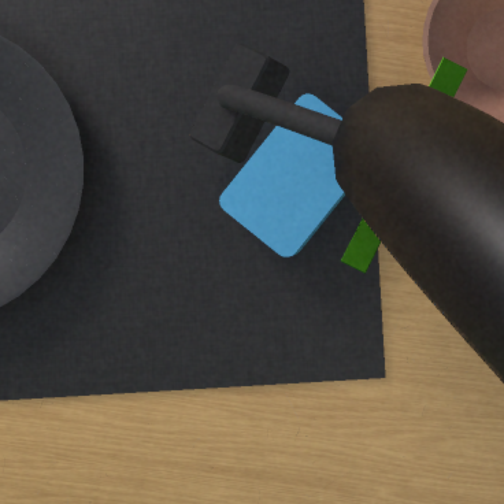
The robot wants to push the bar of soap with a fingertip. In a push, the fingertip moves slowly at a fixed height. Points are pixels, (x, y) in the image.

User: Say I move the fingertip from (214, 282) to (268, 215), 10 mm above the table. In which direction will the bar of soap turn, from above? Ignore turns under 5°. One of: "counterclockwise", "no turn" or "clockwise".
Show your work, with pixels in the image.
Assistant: In the image, it goes mostly up.
The center of mass is at (299, 176).
The push's line passes through the center of mass.
Pushing up, through the center of mass, slides it with almost no turn.
Answer: no turn
